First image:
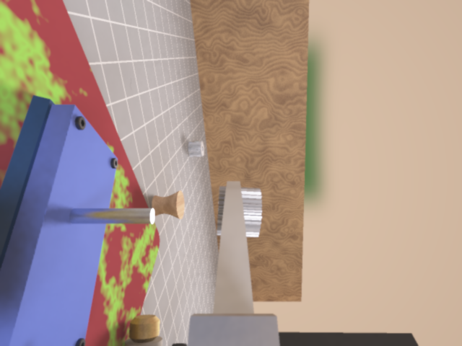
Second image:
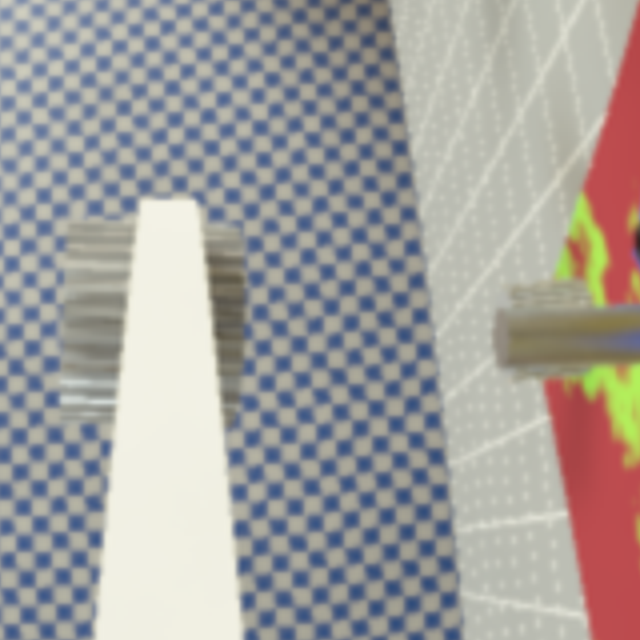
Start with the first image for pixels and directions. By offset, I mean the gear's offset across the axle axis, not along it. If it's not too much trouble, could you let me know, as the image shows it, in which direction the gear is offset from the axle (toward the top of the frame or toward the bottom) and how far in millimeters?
Toward the top of the frame, 2.3 mm
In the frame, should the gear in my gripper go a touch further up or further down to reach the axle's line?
down
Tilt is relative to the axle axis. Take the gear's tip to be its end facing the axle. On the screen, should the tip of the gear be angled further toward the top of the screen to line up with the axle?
No
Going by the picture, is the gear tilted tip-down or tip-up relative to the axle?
tip-up
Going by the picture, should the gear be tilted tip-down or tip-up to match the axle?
tip-down
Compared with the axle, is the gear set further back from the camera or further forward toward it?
Further back
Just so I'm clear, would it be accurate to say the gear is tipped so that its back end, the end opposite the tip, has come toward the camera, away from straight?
No
